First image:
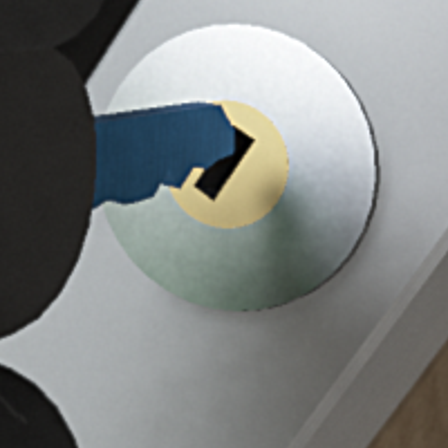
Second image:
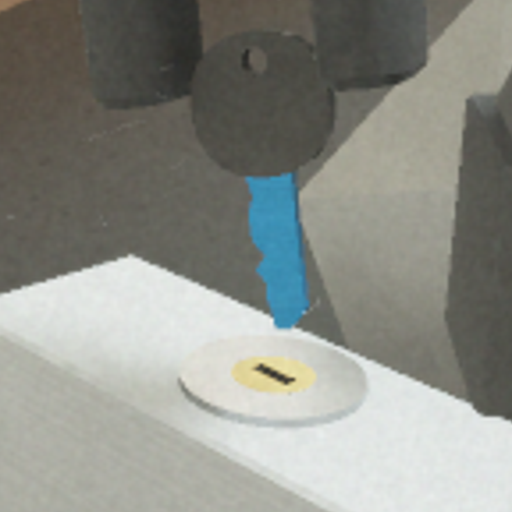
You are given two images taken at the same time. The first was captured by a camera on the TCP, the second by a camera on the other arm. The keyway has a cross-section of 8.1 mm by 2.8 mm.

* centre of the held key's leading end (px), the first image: x=222, y=139
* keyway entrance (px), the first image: x=224, y=163
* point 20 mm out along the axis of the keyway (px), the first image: x=146, y=145
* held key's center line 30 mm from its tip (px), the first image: x=32, y=178
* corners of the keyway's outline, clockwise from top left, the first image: x=234, y=124, x=255, y=140, x=213, y=201, x=193, y=185
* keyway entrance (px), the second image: x=273, y=374
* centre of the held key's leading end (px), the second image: x=284, y=328
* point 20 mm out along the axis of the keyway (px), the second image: x=283, y=259
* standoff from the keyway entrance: 9.9 mm
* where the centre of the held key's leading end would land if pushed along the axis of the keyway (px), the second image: x=280, y=384
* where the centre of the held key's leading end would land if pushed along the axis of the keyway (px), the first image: x=255, y=148
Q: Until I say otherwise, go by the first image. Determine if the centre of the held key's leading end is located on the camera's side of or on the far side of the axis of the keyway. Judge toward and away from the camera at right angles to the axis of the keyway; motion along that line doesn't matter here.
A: camera's side
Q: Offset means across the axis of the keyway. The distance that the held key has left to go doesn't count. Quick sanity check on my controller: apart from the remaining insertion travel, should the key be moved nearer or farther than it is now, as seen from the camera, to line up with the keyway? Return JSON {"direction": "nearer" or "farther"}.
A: {"direction": "farther"}
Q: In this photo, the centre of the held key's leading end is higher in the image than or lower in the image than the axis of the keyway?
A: higher
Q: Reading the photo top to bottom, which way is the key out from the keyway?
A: Toward the top
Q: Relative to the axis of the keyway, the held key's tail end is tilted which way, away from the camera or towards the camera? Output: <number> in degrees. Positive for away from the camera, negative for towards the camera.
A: 6
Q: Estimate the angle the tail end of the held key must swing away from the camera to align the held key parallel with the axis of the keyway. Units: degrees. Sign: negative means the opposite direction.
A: -6
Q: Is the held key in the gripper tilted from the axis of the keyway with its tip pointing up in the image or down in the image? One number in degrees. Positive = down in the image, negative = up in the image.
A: -13
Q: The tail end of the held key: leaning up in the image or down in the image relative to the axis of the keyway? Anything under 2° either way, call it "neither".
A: down
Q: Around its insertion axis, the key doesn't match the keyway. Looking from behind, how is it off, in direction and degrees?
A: Counter-clockwise by 26°
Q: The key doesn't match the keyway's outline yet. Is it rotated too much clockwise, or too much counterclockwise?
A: It's rotated too much counterclockwise.
